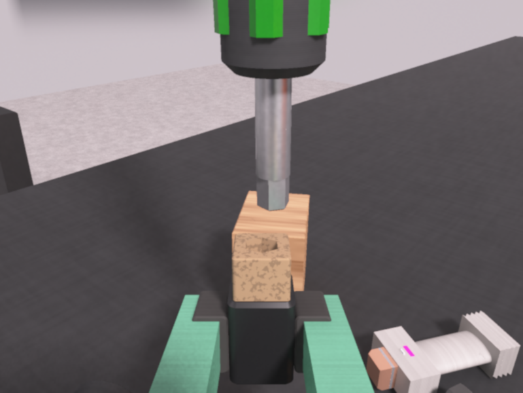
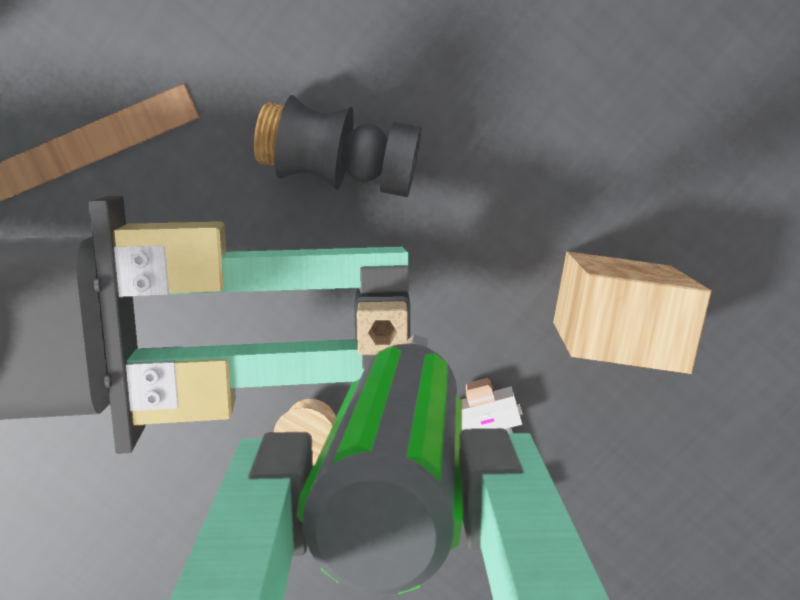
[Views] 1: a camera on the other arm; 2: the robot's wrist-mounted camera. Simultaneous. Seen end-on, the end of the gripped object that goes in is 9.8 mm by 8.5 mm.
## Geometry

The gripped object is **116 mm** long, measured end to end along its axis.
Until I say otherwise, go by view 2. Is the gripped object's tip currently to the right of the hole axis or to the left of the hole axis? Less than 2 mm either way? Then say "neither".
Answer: Right
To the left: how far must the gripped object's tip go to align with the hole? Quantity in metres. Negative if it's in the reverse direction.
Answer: 0.0112
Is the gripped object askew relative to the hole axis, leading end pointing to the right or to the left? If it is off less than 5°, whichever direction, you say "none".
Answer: Right
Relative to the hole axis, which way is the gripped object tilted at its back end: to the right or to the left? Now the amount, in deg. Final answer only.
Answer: Left, 6°
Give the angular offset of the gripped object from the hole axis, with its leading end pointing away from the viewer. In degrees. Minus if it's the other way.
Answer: 1
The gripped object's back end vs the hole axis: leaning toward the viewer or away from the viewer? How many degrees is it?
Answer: Toward, 1°
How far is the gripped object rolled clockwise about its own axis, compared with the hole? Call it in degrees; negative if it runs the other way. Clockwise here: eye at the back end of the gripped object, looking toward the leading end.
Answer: 16
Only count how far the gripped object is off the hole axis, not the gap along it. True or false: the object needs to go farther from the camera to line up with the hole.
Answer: False
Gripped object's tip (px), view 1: (273, 205)
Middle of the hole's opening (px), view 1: (261, 244)
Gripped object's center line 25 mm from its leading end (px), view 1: (273, 122)
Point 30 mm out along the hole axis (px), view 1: (261, 138)
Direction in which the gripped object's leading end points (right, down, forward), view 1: [0.01, 0.90, 0.44]
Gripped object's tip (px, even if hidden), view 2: (417, 348)
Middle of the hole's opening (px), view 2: (382, 332)
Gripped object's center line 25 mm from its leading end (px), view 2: (412, 371)
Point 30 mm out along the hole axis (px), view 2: (382, 359)
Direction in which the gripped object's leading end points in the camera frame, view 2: [0.09, -0.22, 0.97]
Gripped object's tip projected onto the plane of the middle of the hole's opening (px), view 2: (416, 341)
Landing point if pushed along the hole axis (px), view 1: (272, 228)
